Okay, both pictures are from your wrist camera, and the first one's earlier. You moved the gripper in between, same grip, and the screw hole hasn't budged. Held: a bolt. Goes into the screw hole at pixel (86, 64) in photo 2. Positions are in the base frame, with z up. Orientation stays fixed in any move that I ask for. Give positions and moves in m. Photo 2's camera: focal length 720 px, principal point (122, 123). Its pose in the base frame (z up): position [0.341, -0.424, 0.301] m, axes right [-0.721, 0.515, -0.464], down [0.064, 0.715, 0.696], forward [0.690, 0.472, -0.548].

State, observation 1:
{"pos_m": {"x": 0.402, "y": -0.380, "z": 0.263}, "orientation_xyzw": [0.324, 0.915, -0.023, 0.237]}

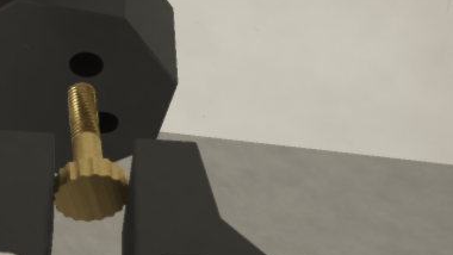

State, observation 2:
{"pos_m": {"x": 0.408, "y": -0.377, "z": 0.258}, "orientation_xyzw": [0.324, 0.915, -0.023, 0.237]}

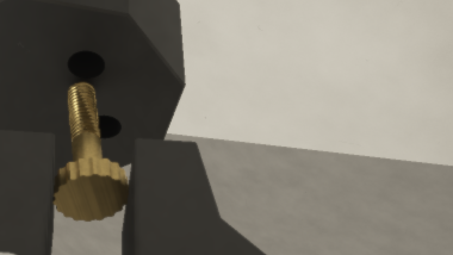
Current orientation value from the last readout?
[0.324, 0.915, -0.023, 0.237]
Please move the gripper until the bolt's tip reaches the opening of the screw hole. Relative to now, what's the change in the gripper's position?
{"x": -0.003, "y": -0.003, "z": -0.001}
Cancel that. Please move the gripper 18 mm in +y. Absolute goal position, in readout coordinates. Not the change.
{"x": 0.408, "y": -0.359, "z": 0.258}
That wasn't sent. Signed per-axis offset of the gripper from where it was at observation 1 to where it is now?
{"x": 0.006, "y": 0.003, "z": -0.005}
